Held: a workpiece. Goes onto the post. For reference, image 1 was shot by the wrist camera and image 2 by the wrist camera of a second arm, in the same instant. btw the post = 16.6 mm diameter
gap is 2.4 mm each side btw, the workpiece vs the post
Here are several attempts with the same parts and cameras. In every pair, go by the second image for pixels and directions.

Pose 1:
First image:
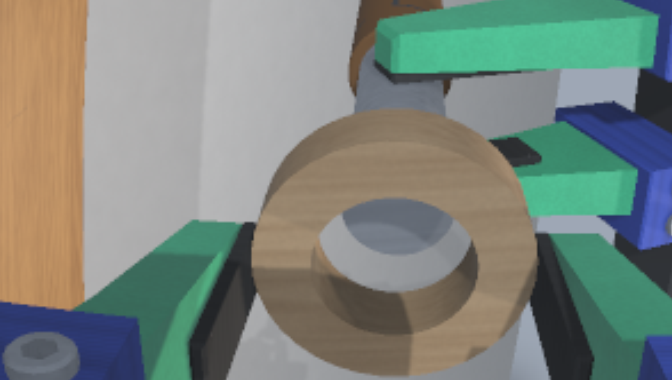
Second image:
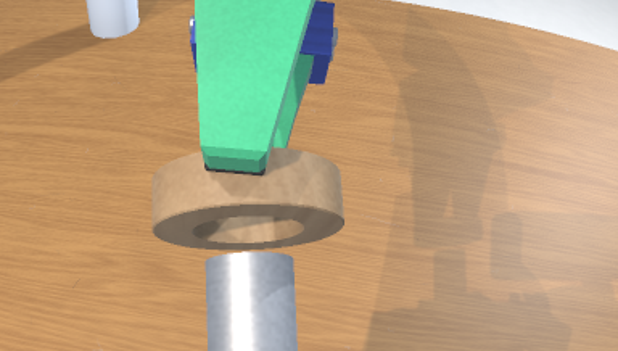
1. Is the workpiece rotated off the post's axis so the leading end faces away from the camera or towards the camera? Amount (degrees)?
0°
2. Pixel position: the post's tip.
[249, 260]
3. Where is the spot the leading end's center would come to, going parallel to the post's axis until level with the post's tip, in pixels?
[249, 261]
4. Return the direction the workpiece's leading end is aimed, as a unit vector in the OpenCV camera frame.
[0.04, 0.99, -0.14]

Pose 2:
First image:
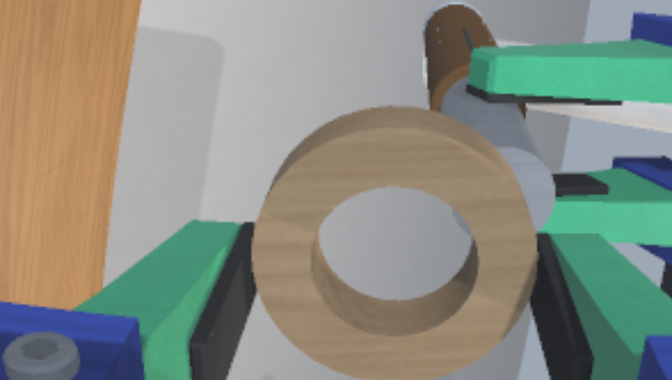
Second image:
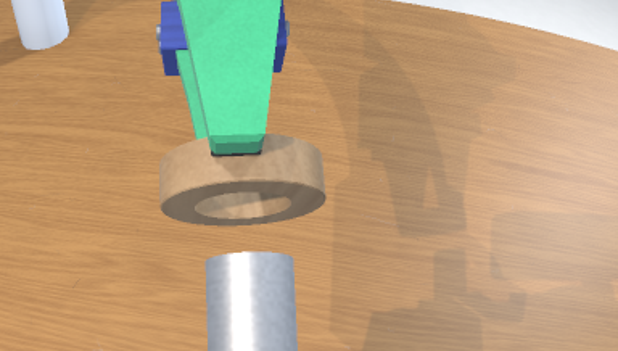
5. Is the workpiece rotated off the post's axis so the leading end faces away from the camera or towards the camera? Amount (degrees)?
Away, 1°
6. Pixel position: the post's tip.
[249, 260]
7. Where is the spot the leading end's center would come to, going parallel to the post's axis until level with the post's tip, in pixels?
[245, 275]
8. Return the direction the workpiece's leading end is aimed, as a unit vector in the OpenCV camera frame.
[0.06, 0.99, -0.13]

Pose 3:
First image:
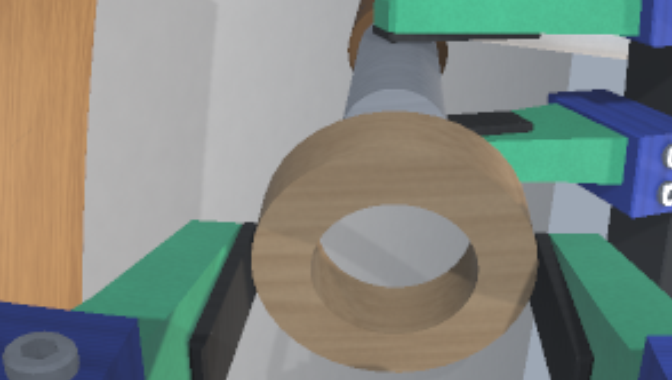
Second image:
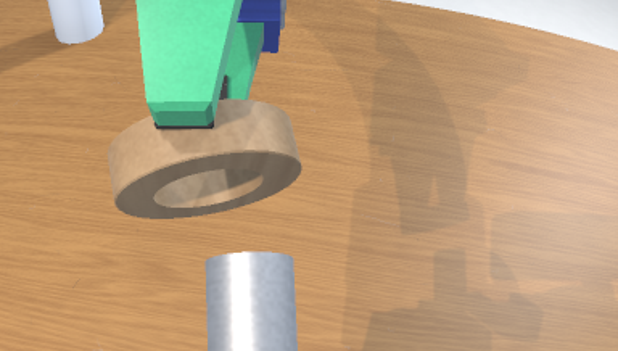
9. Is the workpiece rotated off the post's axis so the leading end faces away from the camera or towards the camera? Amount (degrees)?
0°
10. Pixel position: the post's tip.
[249, 260]
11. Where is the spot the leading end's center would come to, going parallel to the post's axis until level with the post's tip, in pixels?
[210, 261]
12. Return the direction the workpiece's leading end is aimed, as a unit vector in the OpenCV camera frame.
[0.20, 0.97, -0.13]
